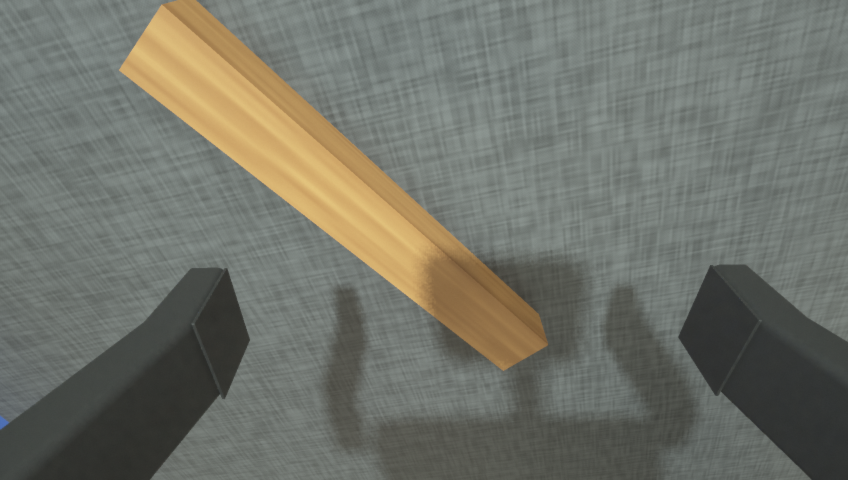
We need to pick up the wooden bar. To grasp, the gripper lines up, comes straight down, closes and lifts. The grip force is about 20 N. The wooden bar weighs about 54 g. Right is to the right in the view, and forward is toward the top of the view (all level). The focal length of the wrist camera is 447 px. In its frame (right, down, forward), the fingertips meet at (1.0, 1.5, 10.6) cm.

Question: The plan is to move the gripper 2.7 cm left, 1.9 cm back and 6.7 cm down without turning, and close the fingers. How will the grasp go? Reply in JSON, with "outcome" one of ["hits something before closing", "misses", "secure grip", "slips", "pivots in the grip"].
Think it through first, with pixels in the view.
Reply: Open fingertips: (239, 223) and (519, 222)
Their height above the table: 1.1 cm
Way in: clear.
The fingers overlap it by 0.8 cm from their tips.
Width at the pads: 5.4 cm
Once gripped, the pads press on it head-on.
Weight: about 54 g
Center of mass: (378, 221), 0.0 cm horizontally from the middle of where it's gripped
The pads can hold that.
Answer: {"outcome": "secure grip"}

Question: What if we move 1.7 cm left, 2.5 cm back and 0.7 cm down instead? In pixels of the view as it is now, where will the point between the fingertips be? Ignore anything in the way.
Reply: (398, 354)

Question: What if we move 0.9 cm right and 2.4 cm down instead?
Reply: (491, 246)

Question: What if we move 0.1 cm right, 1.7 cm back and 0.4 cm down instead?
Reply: (463, 340)

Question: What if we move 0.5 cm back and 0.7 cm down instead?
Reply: (463, 300)

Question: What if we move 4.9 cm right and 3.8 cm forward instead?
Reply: (737, 155)

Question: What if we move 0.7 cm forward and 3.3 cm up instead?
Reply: (484, 404)

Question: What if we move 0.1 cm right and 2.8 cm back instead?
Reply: (465, 381)

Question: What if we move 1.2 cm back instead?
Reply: (463, 340)
